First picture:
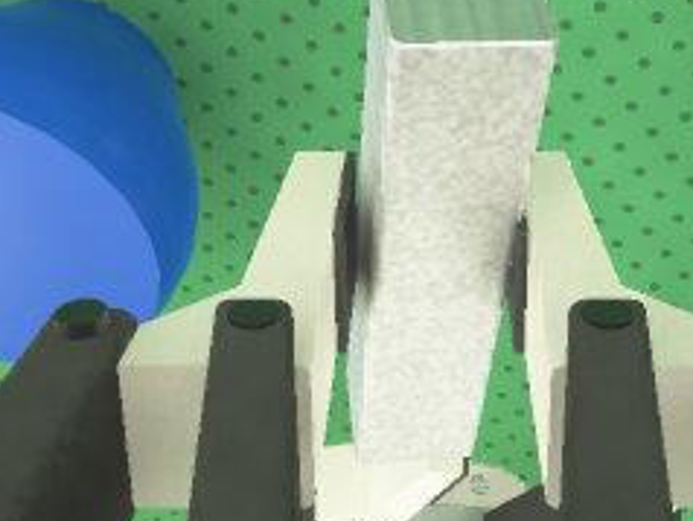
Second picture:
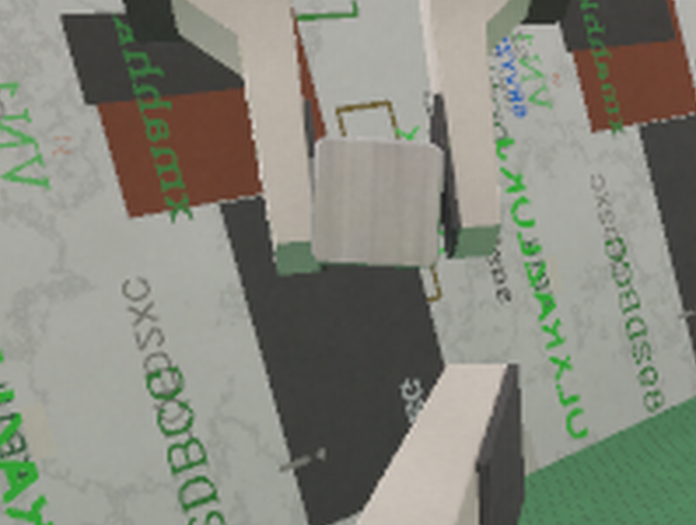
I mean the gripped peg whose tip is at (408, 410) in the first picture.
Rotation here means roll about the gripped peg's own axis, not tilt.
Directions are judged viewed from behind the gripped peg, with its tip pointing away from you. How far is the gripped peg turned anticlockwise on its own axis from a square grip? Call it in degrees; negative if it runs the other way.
+8
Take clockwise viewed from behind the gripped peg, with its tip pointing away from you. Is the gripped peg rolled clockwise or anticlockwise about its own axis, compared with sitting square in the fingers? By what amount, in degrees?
8° anticlockwise
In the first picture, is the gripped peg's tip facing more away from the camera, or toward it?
Away
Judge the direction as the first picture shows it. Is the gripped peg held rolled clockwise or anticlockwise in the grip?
Anticlockwise
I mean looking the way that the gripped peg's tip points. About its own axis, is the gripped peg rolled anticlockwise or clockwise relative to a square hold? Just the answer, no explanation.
Anticlockwise
